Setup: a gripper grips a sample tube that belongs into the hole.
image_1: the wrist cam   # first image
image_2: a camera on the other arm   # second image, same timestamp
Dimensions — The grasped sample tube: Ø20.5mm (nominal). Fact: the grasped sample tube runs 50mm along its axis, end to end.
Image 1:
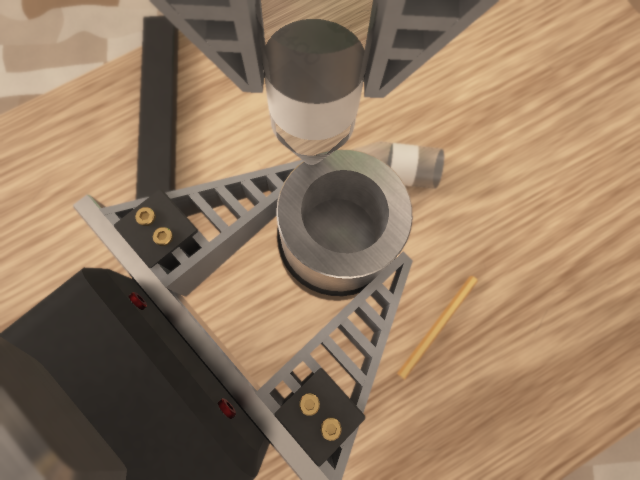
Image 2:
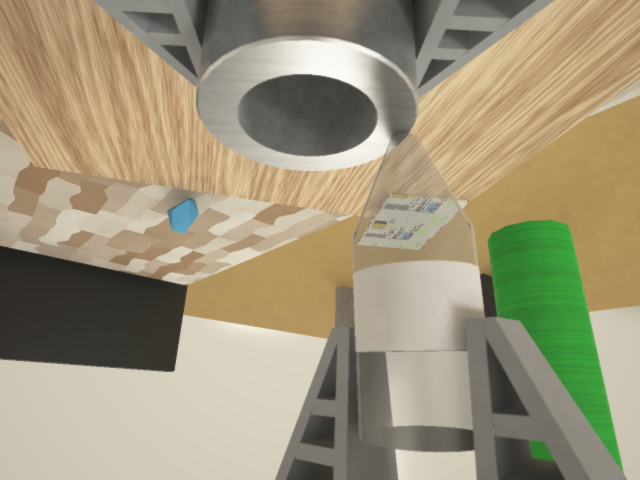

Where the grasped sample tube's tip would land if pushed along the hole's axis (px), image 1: x=311, y=157
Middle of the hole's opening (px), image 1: x=345, y=210
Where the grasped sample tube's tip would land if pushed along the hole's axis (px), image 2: x=403, y=139
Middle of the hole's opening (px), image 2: x=307, y=121
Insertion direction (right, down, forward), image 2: [0.02, -0.95, 0.30]

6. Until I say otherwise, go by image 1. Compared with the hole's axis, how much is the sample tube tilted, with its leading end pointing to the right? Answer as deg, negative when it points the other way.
0

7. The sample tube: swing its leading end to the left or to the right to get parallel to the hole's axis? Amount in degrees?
0 degrees
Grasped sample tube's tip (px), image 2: x=403, y=140
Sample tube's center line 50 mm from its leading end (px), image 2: x=426, y=434

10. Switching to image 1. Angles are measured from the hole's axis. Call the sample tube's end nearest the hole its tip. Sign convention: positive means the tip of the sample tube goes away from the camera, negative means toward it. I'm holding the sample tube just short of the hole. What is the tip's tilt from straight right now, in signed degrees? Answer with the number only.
-3

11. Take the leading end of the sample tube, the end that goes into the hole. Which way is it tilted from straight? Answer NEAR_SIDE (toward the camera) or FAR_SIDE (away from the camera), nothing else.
NEAR_SIDE
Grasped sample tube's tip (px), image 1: x=311, y=156
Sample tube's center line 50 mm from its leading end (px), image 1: x=316, y=5
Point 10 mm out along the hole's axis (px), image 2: x=305, y=173

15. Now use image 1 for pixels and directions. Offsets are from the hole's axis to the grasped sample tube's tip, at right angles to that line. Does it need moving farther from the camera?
No.

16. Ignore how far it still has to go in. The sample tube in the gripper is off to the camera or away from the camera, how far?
Away from the camera, 14.5 mm.
